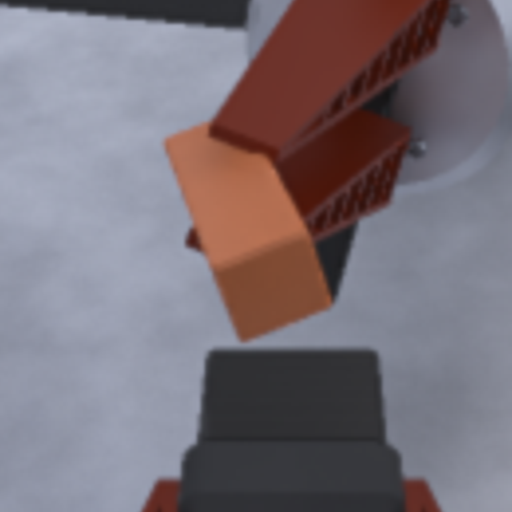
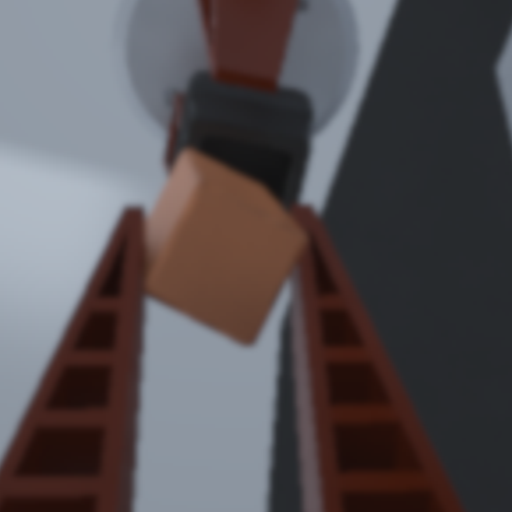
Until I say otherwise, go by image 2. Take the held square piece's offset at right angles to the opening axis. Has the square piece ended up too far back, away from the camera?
No
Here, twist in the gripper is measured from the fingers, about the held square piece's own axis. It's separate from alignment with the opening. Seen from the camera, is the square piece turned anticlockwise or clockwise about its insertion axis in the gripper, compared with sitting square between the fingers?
Clockwise
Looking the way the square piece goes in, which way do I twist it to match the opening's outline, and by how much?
Counterclockwise, 16°
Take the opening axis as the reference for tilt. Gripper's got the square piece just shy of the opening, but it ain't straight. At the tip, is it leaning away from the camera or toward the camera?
Away
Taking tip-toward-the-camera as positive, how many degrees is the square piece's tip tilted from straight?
-15 degrees
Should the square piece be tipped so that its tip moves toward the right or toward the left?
Its tip should move toward the right.
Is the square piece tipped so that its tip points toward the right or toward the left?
Its tip points toward the left.
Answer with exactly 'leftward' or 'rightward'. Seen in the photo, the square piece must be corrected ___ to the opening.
rightward
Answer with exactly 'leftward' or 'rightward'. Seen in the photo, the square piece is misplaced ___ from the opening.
leftward
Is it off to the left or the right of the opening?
left
